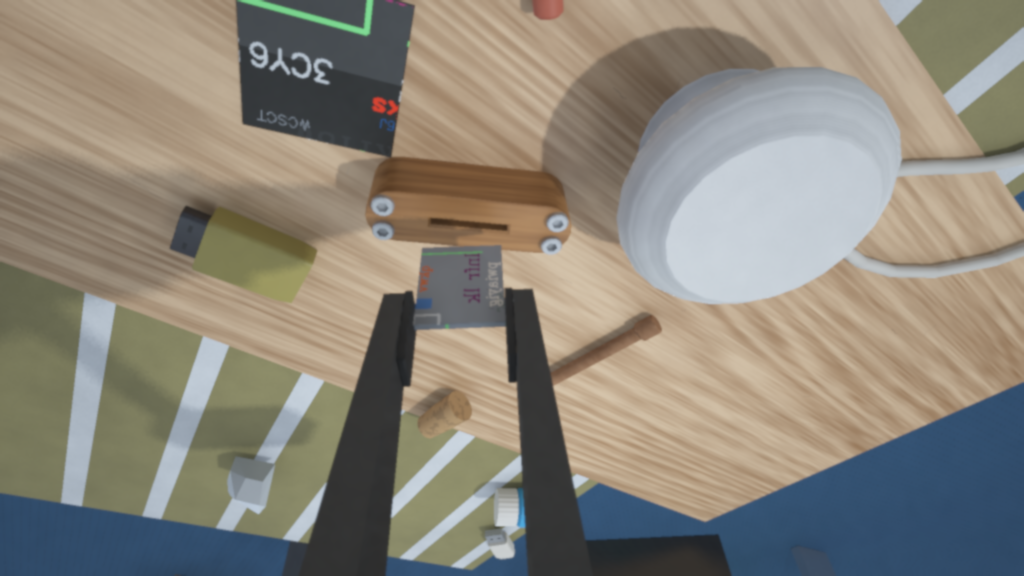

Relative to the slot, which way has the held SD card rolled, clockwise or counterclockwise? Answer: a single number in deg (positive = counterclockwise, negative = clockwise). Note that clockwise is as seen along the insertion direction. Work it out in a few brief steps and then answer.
Across its leading end, its midline runs from (422, 249) to (501, 247)
Matched to the slot, that would run from (422, 245) to (500, 251)
So it's rolled about 9° counterclockwise
=> +9
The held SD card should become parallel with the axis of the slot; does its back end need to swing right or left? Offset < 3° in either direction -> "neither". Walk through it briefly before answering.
Leading end at (461, 248)
30 mm back along its center line: (460, 320)
If it were straight, that would be at (459, 321)
The difference has a component of 0.2 px right
At about 3.8 px/mm, that's 0.2 / 3.8 = 0.1 mm
Its back end leans asin(0.1 / 30) = 0° that way
=> neither
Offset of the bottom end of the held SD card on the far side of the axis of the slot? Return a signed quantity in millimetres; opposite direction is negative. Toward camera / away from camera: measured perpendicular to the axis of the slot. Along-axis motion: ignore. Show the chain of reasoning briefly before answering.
Leading end at (461, 248), slot at (469, 225)
Gap along the axis ≈ 8.7 mm
Pushed straight in, it lands at (462, 231)
Its miss has a component of 5.3 px to the far side
Scale that way ≈ 2.53 px/mm
Offset = 5.3 / 2.53 = 2.1 mm
=> +2.1
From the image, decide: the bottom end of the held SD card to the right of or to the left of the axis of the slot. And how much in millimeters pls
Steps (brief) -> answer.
Leading end at (461, 248), slot at (469, 225)
Gap along the axis ≈ 8.7 mm
Pushed straight in, it lands at (462, 231)
Its miss has a component of 7.0 px left
Scale that way ≈ 3.19 px/mm
Offset = 7.0 / 3.19 = 2.2 mm
=> left, 2.2 mm
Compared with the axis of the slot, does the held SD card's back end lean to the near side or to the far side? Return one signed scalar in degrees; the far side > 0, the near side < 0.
0
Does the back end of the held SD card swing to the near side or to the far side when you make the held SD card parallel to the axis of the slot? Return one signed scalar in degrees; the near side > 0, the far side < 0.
0
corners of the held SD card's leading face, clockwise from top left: (421, 247), (501, 244), (501, 249), (422, 252)
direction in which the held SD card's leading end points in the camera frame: [-0.05, -0.69, 0.72]
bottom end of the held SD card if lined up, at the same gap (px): (469, 243)
